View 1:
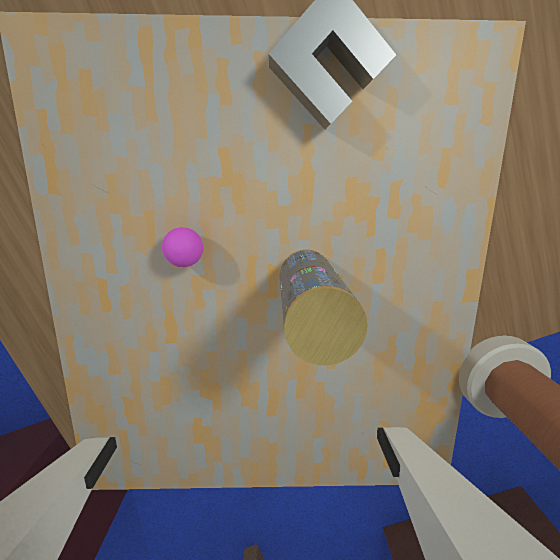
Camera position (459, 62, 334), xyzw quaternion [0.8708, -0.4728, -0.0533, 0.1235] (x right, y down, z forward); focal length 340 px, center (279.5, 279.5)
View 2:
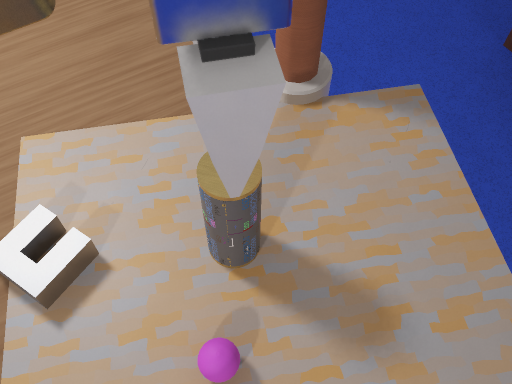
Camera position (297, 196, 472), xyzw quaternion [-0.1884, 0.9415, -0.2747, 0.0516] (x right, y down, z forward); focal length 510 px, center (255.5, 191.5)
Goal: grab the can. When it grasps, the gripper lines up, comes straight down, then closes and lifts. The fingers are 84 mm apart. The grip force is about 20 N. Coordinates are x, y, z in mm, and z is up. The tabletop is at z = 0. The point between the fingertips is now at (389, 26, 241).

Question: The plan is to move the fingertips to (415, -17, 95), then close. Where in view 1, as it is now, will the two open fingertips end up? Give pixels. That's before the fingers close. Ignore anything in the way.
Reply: (271, 300) and (384, 296)

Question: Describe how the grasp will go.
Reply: It's held firmly, and lifts cleanly.

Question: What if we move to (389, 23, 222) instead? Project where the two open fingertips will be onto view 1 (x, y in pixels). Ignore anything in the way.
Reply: (144, 408) and (367, 401)

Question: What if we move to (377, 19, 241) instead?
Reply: (119, 478) and (370, 468)
